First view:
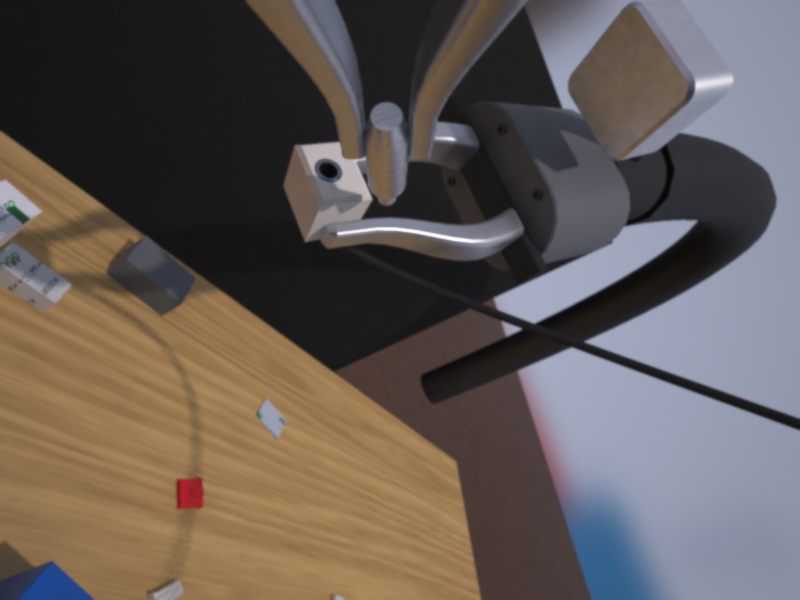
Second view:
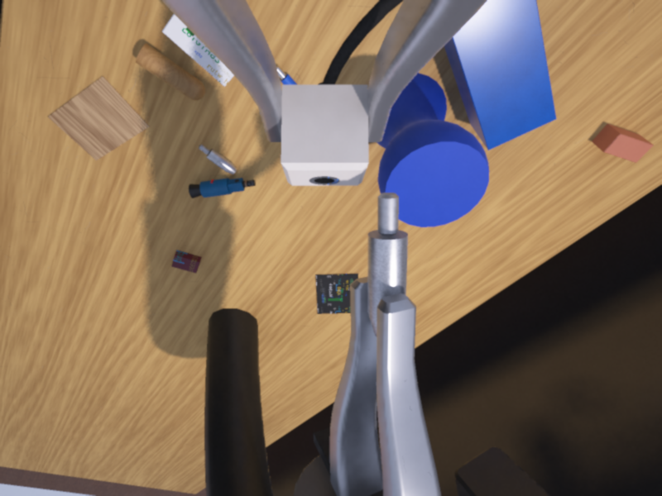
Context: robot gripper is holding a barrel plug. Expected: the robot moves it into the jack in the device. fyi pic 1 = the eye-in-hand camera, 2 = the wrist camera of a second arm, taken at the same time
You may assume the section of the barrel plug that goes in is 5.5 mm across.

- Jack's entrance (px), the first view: [328, 170]
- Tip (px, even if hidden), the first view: [386, 198]
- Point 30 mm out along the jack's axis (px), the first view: [357, 99]
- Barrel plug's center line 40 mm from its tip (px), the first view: [386, 120]
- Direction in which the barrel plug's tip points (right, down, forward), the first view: [-0.01, 0.22, 0.97]
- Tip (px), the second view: [388, 193]
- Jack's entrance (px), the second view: [324, 180]
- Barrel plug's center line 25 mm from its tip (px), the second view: [387, 282]
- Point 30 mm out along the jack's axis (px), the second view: [324, 283]
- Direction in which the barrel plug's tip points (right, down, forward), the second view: [-0.03, -0.96, -0.29]
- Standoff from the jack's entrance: 7 mm
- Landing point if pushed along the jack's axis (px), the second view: [387, 168]
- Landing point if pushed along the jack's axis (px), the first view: [379, 210]
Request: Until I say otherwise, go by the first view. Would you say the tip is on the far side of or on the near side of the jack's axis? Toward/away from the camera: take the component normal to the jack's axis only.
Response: Near side
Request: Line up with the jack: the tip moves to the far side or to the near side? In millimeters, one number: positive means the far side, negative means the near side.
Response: 4
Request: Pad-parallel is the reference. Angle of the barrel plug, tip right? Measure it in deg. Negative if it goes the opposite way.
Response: 0
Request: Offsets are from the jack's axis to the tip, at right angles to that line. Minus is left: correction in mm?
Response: -20 mm
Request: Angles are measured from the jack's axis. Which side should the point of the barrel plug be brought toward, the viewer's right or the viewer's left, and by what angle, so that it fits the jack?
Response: The viewer's left, 15°
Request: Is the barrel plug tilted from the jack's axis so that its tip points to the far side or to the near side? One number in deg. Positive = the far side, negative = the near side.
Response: 18
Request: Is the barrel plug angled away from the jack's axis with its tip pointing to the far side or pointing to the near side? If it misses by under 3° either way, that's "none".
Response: Far side
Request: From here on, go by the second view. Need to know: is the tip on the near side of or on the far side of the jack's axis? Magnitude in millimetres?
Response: Near side, 10 mm
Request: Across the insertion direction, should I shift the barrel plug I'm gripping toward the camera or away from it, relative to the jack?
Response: I should shift it away from the camera.
